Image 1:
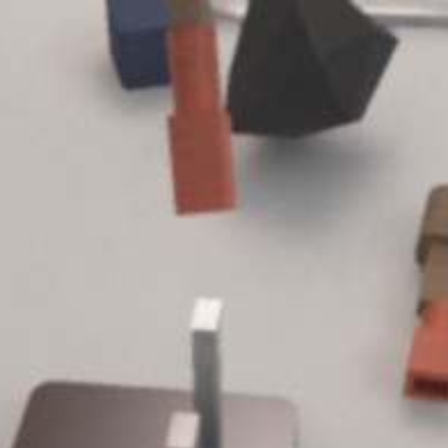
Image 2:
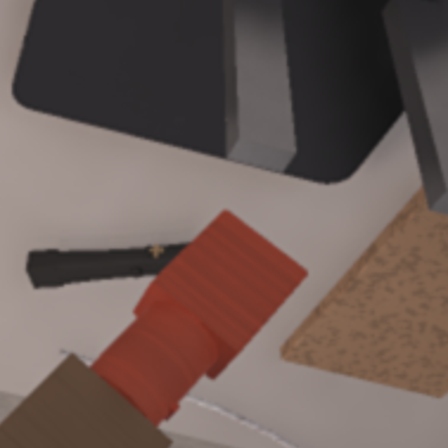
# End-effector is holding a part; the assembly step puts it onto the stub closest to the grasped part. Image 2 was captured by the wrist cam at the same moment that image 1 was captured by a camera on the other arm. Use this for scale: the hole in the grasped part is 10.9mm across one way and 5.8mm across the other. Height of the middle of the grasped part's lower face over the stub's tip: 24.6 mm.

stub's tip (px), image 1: x=206, y=314
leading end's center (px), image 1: x=206, y=213
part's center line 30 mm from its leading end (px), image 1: x=194, y=61
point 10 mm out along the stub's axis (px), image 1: x=205, y=277
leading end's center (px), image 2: x=253, y=255
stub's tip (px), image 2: x=261, y=155
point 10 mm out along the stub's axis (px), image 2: x=263, y=195
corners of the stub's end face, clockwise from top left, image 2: x=239, y=138, x=296, y=152, x=282, y=172, x=226, y=158
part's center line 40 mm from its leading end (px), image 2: x=97, y=422
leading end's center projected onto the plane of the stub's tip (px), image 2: x=248, y=151
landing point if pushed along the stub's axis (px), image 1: x=208, y=307
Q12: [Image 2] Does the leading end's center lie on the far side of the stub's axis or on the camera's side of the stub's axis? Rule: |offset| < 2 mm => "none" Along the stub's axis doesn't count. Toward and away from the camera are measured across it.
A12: none
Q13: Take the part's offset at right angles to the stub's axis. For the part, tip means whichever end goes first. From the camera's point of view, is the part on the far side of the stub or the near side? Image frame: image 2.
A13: The near side
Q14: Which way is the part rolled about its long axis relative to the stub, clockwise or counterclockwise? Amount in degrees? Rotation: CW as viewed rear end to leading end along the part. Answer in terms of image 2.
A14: 0°
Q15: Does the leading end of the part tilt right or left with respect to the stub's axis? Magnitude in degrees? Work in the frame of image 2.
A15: right, 33°
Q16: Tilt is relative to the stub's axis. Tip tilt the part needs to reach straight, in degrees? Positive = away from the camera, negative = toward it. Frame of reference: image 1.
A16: +33°
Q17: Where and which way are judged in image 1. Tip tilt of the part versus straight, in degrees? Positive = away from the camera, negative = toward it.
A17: -33°
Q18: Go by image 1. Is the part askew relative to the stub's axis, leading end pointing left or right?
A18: right
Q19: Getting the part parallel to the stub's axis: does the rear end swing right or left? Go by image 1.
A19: right
